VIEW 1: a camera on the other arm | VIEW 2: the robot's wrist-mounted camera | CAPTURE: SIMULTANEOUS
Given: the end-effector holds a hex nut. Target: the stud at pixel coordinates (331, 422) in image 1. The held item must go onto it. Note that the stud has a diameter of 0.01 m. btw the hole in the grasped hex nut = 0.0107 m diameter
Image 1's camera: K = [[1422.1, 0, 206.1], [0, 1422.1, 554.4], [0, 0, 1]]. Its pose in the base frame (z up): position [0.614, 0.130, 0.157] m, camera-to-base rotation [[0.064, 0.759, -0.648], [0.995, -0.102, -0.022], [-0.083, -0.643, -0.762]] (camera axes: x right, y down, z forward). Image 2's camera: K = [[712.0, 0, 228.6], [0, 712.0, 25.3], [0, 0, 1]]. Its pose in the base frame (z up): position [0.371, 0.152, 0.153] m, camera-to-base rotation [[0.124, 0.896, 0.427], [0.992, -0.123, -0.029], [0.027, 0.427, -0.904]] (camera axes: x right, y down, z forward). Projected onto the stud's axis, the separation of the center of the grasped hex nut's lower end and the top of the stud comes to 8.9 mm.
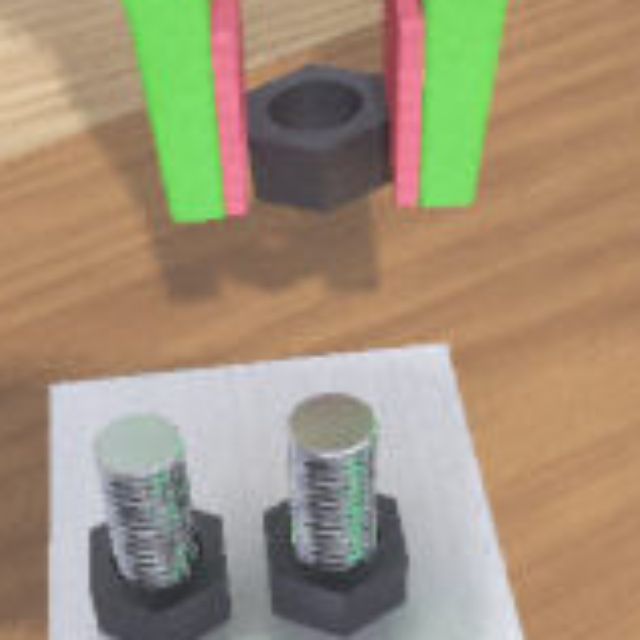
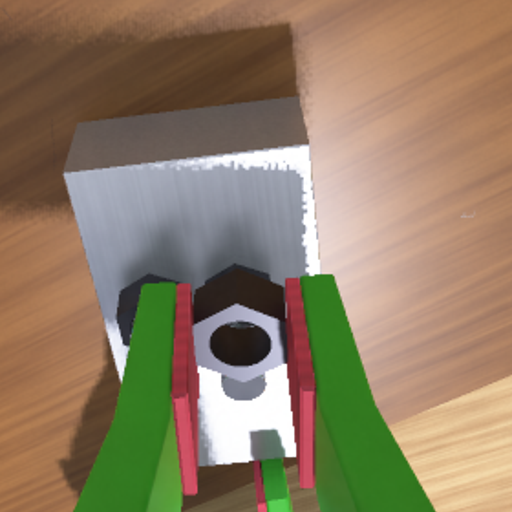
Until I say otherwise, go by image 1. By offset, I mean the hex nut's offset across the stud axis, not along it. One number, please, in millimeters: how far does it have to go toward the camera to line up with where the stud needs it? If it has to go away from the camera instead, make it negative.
+32.9 mm
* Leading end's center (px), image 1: (320, 170)
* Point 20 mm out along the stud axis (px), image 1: (328, 274)
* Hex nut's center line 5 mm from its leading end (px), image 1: (317, 132)
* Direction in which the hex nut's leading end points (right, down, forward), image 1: [0.13, 0.66, 0.74]
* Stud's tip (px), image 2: (244, 387)
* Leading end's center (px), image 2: (240, 306)
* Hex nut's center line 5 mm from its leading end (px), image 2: (240, 328)
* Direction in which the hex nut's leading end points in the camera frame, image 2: [0.03, -0.41, 0.91]
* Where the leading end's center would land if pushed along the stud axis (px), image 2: (239, 270)
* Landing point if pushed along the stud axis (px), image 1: (322, 231)
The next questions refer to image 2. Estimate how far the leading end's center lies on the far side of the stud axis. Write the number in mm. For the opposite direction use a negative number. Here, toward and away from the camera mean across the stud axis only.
-32.9
